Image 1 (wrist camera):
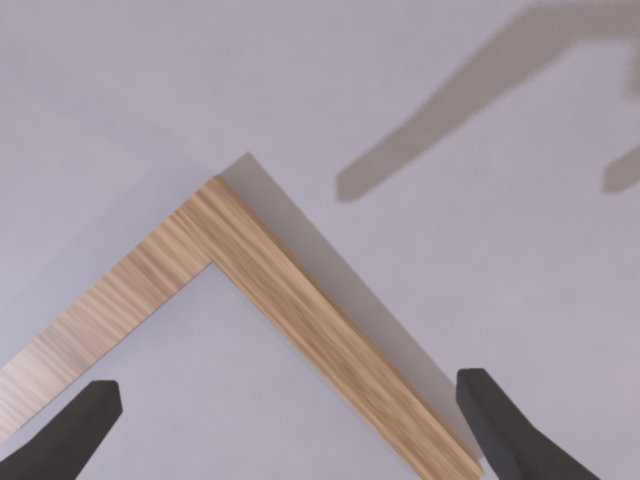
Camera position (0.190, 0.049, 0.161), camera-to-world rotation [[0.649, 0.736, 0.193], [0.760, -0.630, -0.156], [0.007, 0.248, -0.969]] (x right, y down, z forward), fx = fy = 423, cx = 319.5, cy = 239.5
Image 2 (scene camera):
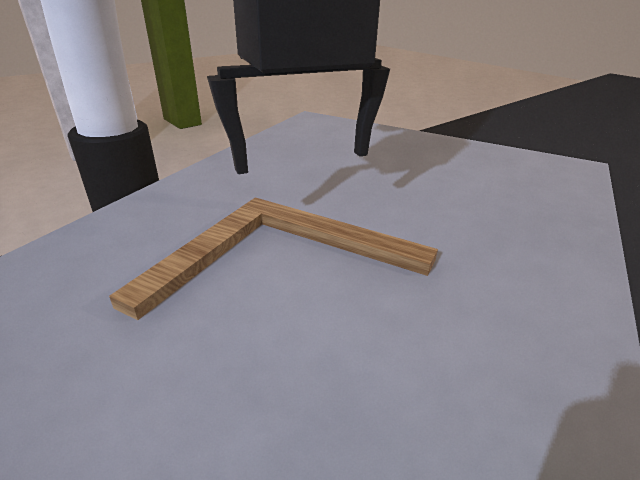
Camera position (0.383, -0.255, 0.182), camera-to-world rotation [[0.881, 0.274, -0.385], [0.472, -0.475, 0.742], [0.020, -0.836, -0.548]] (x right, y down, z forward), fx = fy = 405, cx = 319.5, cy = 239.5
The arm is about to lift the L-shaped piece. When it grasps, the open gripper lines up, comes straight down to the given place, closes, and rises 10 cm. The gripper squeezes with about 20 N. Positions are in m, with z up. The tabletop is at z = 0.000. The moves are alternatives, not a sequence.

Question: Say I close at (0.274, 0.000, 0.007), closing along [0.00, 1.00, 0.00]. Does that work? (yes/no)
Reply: yes

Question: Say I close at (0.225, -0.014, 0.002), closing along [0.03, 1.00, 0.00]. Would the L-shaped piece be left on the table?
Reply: No

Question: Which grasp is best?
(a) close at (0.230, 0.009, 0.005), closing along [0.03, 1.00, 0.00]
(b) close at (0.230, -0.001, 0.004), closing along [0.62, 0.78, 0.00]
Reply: (a)

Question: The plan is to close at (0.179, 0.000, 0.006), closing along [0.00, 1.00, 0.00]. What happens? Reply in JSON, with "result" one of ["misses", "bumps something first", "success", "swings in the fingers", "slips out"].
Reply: {"result": "bumps something first"}

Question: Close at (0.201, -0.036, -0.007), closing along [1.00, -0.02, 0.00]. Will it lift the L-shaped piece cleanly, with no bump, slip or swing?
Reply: No
